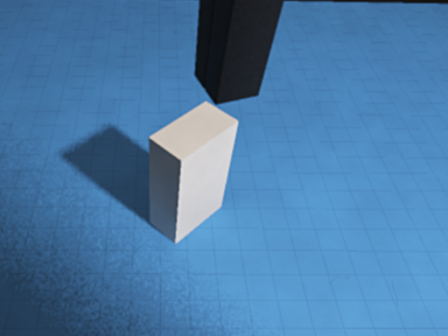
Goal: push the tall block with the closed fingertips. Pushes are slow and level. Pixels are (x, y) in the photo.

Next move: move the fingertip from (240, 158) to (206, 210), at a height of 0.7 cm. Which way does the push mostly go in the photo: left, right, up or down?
down

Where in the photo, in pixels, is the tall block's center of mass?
(189, 176)

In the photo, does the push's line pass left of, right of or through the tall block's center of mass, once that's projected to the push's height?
Right of it

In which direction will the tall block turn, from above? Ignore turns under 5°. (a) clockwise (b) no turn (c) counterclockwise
a
